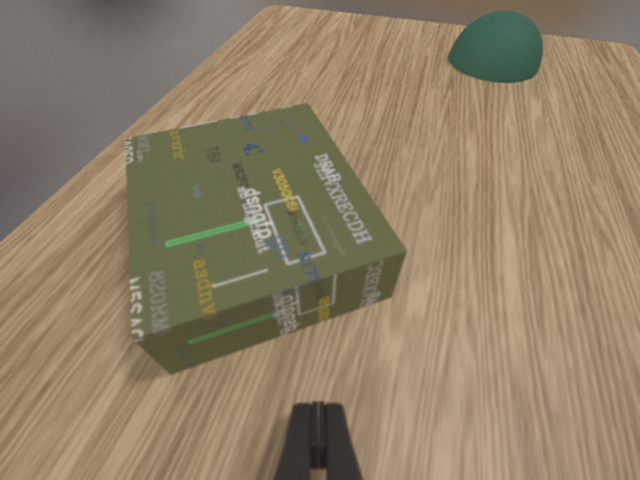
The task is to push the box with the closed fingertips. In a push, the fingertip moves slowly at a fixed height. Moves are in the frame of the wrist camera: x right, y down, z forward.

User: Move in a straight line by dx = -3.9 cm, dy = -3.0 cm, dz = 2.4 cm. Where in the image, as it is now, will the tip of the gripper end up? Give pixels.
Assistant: [214, 300]

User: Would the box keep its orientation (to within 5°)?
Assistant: No.

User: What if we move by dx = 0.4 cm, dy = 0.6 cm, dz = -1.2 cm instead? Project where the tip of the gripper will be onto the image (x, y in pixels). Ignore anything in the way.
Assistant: [331, 456]

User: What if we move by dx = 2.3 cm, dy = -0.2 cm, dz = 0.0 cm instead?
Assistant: [393, 404]
